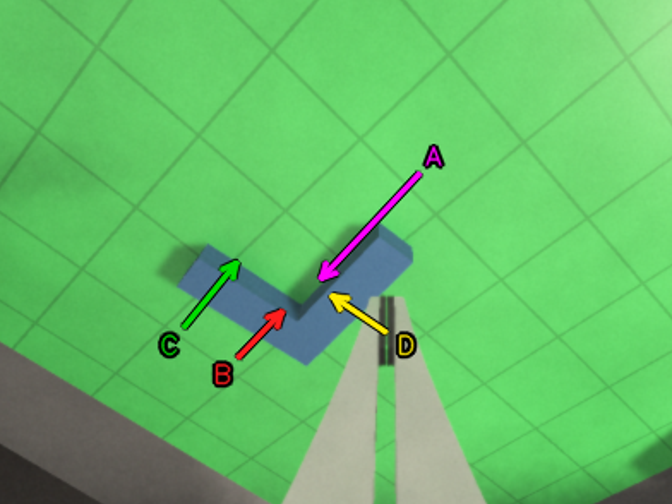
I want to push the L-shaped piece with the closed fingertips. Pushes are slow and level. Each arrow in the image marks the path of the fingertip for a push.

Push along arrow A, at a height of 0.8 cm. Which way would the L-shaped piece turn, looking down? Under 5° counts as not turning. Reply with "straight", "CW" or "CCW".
straight
